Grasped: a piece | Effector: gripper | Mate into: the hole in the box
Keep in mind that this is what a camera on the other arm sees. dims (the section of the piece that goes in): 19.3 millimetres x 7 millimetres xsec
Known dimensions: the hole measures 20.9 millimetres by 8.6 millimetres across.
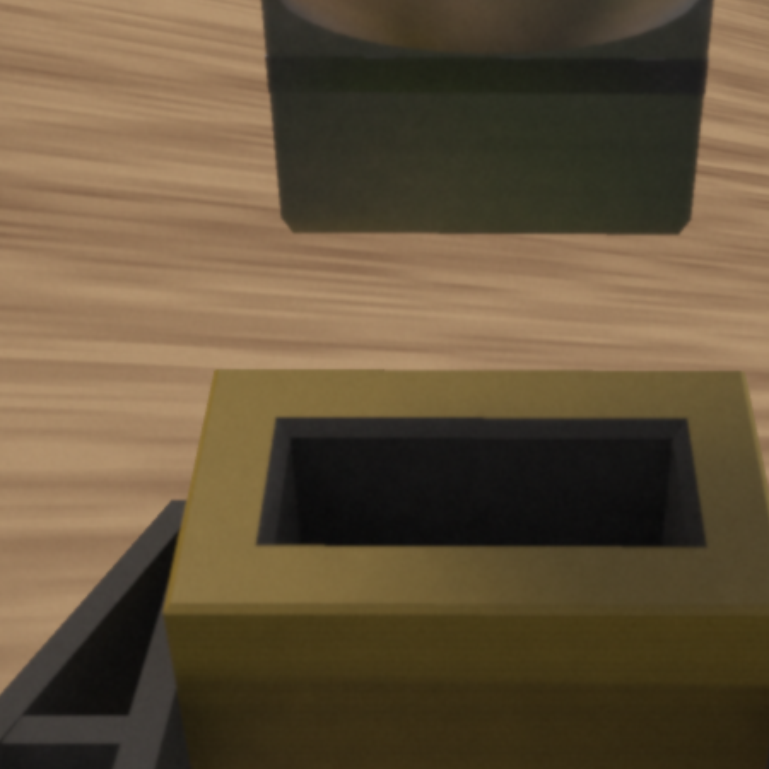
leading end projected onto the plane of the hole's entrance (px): (484, 414)
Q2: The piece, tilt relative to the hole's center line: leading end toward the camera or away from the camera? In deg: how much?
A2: 0 degrees
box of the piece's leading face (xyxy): [292, 161, 678, 234]
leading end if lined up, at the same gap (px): (482, 257)
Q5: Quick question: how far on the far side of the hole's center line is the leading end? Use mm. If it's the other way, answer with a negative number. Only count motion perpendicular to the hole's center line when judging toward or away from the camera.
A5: 5
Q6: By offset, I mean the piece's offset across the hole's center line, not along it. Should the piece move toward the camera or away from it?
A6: toward
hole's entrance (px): (481, 479)
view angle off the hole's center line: 48 degrees
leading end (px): (486, 197)
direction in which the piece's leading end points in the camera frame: [-0.01, 0.76, 0.65]
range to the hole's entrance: 8.3 cm
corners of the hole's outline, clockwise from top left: (288, 425), (674, 427), (689, 536), (272, 535)
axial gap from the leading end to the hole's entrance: 14 mm
